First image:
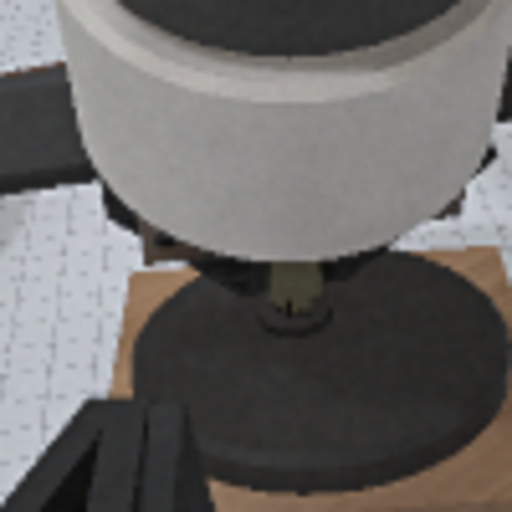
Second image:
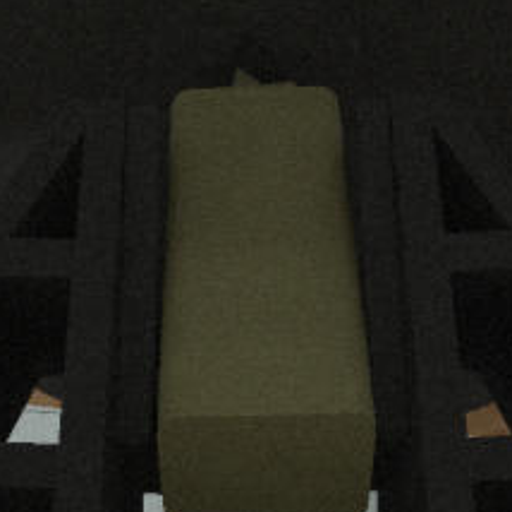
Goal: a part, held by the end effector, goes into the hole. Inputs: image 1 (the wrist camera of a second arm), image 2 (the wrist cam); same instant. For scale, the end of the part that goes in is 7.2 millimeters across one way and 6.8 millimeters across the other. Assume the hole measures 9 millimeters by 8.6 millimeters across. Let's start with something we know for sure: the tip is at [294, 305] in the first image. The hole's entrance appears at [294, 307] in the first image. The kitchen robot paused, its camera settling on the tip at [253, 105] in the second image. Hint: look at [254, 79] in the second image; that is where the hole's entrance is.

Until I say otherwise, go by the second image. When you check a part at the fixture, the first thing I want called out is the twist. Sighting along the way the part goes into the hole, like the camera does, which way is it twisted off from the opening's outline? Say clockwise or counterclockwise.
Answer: counterclockwise
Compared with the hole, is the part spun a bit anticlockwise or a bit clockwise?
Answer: anticlockwise
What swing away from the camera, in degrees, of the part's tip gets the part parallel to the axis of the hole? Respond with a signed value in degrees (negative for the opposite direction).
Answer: 0
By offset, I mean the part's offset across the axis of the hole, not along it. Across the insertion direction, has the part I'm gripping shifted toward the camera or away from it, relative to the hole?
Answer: It has shifted away from the camera.
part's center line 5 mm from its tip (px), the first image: [292, 285]
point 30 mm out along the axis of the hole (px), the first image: [284, 185]
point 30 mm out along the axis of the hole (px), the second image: [265, 385]
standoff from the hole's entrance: 2 mm
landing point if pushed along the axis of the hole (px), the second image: [253, 93]
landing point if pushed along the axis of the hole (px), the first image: [295, 311]
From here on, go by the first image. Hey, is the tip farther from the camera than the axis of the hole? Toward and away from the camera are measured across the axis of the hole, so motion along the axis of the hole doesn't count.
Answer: no
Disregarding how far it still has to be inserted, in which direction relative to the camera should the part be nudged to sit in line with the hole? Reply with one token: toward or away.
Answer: away
